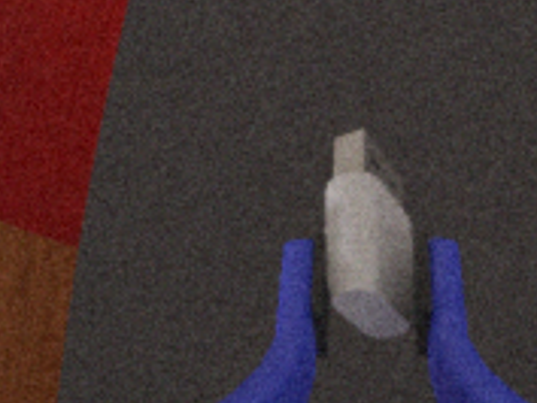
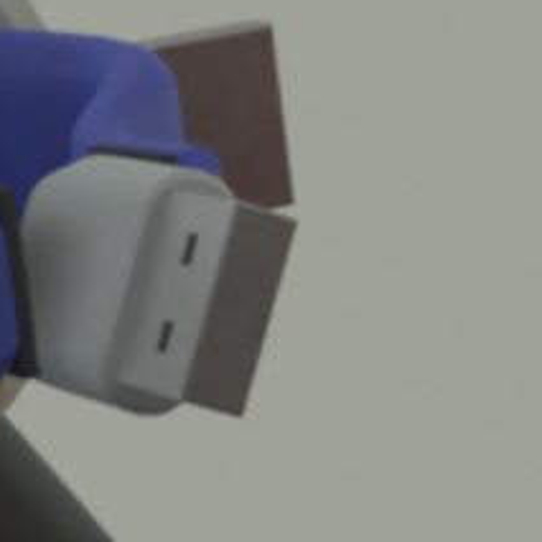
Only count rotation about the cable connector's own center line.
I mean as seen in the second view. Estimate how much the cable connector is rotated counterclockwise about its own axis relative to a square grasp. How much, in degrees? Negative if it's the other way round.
-26.0
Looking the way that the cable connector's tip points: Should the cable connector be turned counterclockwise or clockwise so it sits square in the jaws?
clockwise
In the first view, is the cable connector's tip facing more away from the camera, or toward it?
away
